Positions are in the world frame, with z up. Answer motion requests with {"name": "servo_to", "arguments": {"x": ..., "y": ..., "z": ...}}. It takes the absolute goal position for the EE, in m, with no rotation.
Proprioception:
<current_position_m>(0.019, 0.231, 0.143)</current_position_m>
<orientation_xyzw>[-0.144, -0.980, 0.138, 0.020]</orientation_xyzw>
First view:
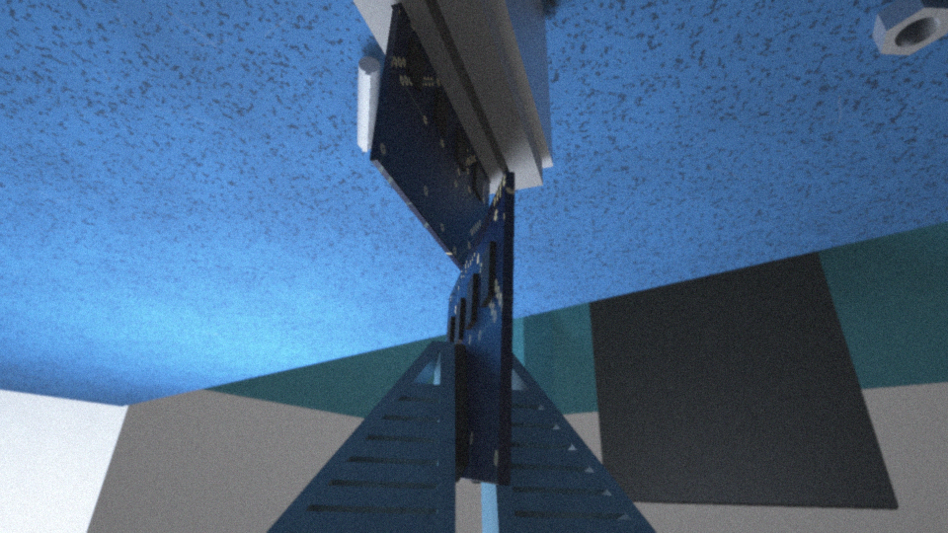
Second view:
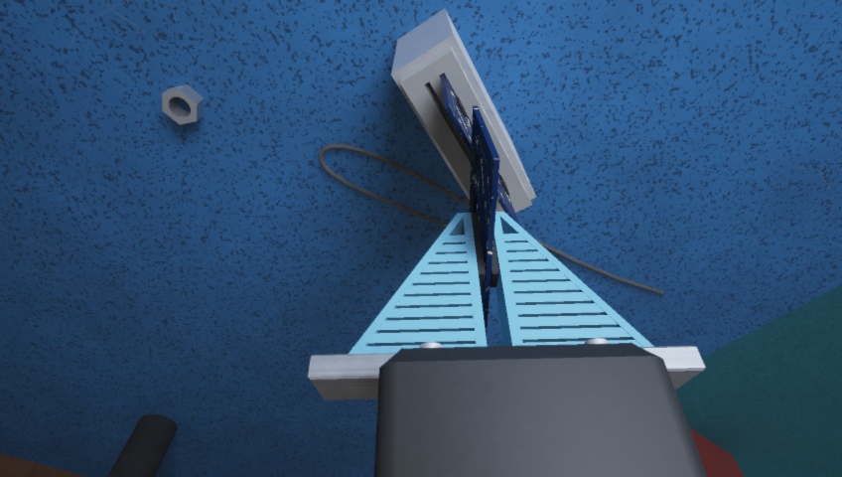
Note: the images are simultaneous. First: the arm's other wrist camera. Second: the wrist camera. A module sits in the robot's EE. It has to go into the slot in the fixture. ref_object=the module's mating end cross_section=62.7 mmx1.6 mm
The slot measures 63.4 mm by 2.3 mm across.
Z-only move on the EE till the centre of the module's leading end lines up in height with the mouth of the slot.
{"name": "servo_to", "arguments": {"x": 0.019, "y": 0.231, "z": 0.102}}

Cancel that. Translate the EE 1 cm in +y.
{"name": "servo_to", "arguments": {"x": 0.019, "y": 0.241, "z": 0.143}}
